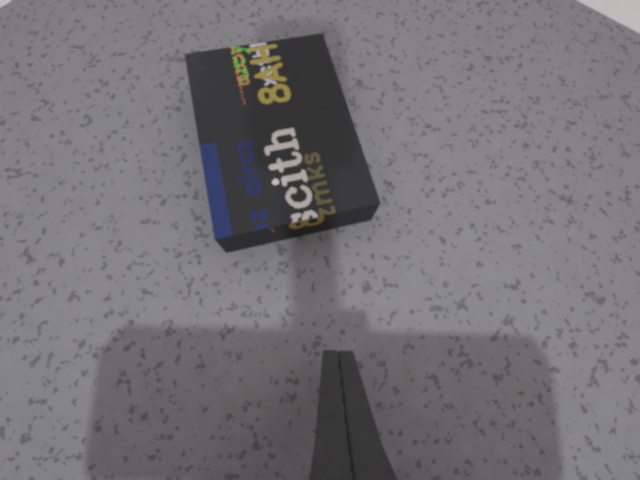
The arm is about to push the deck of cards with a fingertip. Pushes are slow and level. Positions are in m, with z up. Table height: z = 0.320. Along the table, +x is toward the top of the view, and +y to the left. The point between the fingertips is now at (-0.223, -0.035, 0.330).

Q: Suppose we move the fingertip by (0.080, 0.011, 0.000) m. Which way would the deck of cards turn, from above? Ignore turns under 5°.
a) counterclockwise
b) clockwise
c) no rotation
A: a

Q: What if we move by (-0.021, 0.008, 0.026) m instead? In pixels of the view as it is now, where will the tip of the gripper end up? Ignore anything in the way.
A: (314, 477)

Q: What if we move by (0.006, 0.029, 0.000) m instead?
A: (244, 349)

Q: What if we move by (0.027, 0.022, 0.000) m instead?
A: (270, 285)
